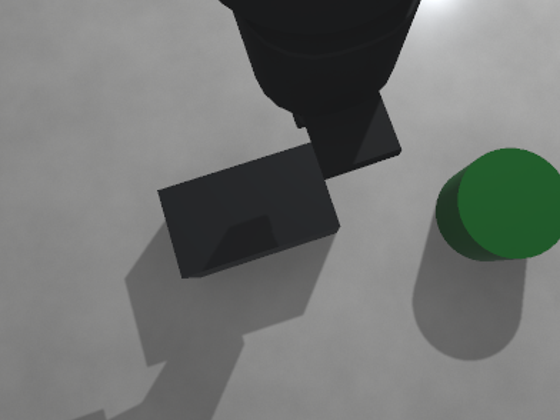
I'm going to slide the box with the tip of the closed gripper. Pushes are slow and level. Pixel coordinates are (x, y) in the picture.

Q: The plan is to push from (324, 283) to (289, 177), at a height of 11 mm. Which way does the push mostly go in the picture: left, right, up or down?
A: up

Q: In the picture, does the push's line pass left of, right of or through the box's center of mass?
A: Right of it

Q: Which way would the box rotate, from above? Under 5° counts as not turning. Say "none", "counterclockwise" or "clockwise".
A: counterclockwise
